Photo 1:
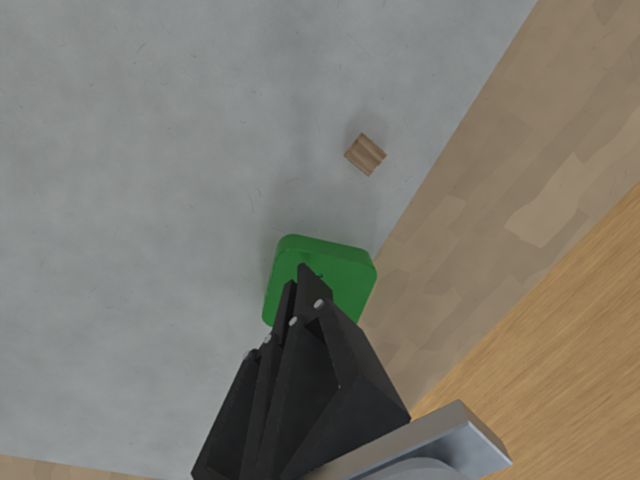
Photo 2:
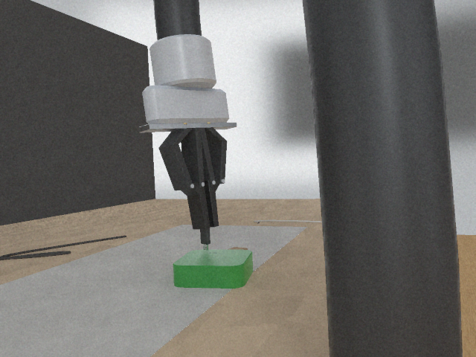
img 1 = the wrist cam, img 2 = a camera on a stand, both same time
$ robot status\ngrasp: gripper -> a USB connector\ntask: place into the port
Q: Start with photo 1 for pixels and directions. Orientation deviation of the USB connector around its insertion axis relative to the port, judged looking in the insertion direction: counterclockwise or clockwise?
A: clockwise

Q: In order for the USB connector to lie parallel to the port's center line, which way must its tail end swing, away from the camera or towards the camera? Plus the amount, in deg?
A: Can't tell exactly from this view: probably between 17° towards and 15° away. A closer look or another angle would help.

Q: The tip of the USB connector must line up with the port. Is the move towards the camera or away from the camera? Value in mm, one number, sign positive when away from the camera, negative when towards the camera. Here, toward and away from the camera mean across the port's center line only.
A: 11

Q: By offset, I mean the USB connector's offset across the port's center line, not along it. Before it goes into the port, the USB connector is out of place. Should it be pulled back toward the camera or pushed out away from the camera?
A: Pushed out
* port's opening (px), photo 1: [316, 275]
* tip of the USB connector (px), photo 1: [305, 263]
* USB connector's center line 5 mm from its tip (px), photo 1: [305, 267]
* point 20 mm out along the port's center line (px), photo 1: [318, 292]
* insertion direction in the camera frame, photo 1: [-0.07, -0.47, 0.88]
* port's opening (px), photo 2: [213, 252]
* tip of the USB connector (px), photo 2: [205, 249]
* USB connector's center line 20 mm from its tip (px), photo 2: [205, 232]
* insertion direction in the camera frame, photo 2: [0.04, 1.00, 0.04]
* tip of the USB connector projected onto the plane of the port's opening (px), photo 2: [206, 251]
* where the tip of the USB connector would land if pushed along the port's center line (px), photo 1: [305, 262]

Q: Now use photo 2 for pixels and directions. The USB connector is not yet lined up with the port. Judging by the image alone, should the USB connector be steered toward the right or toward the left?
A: Toward the right

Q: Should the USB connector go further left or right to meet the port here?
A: right
